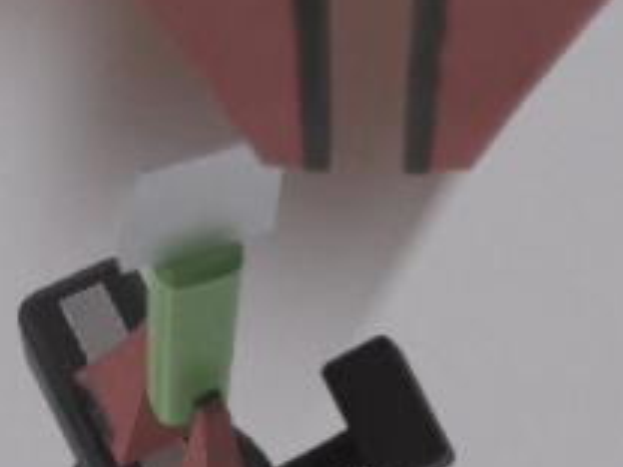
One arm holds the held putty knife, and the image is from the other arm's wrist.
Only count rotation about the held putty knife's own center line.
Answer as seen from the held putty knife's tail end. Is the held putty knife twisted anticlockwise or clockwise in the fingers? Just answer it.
Anticlockwise
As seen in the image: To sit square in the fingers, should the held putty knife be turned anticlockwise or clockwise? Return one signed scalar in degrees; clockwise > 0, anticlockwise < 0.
-9
